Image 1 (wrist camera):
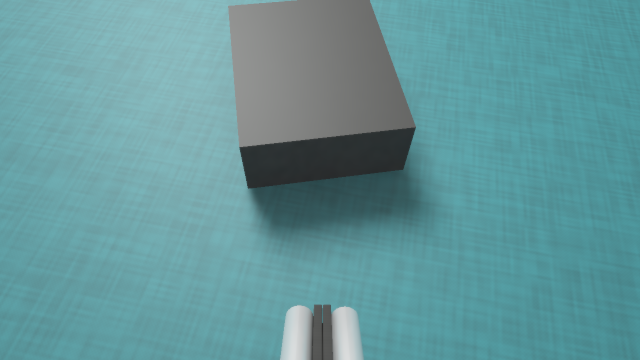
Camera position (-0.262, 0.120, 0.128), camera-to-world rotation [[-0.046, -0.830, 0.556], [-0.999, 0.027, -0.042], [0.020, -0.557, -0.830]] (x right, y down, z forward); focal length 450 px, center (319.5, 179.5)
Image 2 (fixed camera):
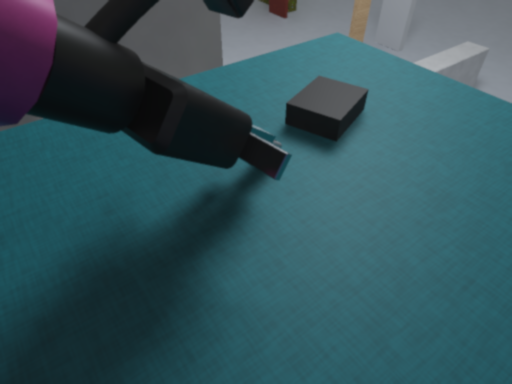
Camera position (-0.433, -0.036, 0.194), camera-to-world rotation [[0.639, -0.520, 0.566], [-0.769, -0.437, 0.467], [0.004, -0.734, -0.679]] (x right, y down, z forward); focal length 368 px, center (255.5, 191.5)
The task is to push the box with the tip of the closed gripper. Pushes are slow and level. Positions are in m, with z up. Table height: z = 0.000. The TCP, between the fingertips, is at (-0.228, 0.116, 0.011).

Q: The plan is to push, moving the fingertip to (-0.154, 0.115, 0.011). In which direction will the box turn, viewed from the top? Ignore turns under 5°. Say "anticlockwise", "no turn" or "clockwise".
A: no turn

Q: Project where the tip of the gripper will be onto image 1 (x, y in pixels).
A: (314, 110)

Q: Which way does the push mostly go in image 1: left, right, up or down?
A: up

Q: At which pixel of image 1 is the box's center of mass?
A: (312, 84)
